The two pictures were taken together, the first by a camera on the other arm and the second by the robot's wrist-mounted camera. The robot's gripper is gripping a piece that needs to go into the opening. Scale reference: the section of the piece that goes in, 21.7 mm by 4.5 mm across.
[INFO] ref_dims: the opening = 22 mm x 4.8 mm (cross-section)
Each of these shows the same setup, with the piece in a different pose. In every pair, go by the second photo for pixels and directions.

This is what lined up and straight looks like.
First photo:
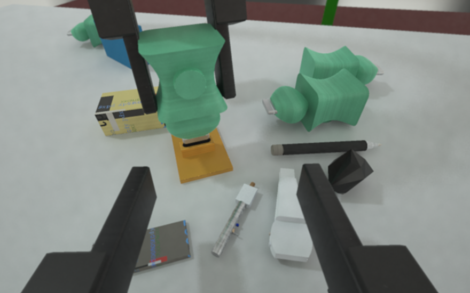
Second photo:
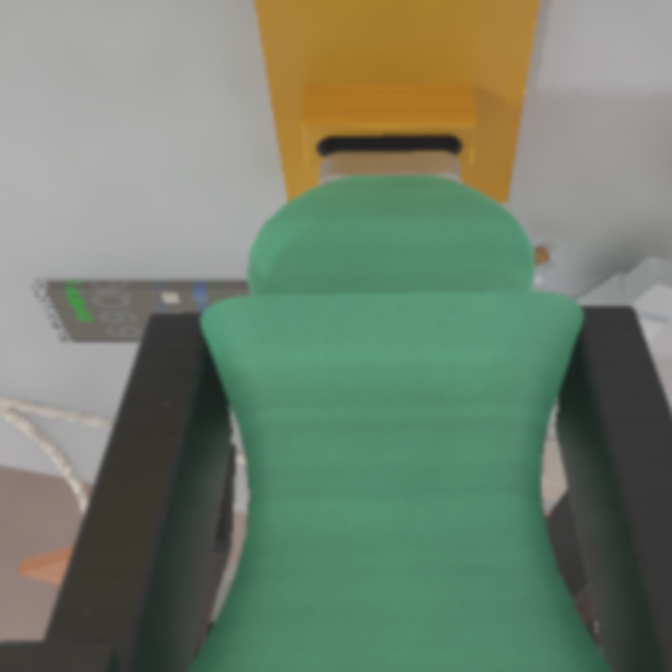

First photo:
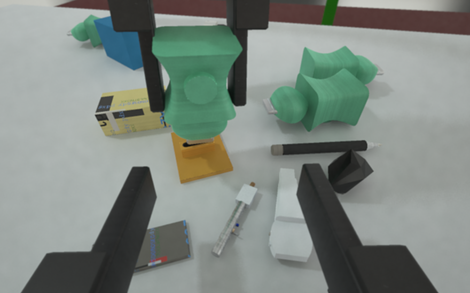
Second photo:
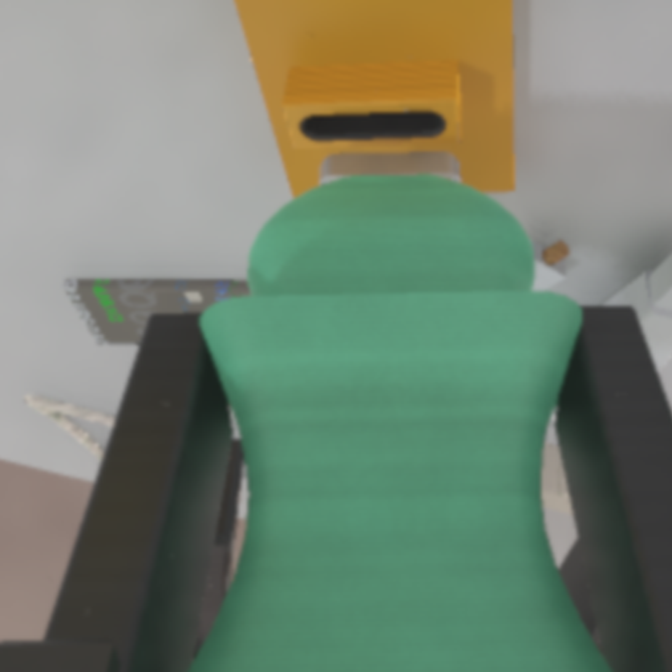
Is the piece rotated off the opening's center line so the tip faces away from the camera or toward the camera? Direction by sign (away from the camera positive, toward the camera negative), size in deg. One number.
-3
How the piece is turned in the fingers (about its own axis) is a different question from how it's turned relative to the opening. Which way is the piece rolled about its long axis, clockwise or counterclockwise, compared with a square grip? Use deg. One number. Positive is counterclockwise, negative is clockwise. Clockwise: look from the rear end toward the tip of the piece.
0
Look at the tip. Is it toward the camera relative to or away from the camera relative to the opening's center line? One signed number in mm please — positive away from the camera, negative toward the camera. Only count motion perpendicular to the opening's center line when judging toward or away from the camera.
3.4
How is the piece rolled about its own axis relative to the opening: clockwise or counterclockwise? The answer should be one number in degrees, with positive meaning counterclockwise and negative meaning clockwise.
-6
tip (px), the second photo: [389, 161]
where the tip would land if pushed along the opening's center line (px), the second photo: [391, 143]
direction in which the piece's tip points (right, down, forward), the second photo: [-0.02, -0.80, 0.59]
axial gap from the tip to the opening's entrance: 3.9 mm
